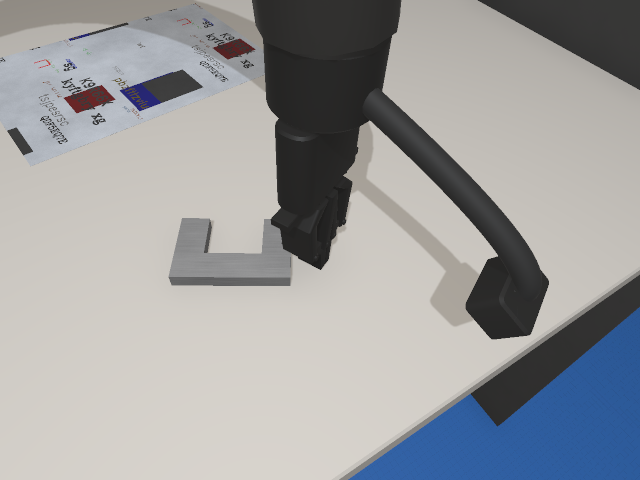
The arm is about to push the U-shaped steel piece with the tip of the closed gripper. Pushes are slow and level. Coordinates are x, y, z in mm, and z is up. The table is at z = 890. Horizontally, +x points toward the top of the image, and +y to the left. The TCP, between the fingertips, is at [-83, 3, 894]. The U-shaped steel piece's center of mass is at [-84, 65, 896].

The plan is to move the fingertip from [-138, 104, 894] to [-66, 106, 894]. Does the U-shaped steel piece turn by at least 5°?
Yes.
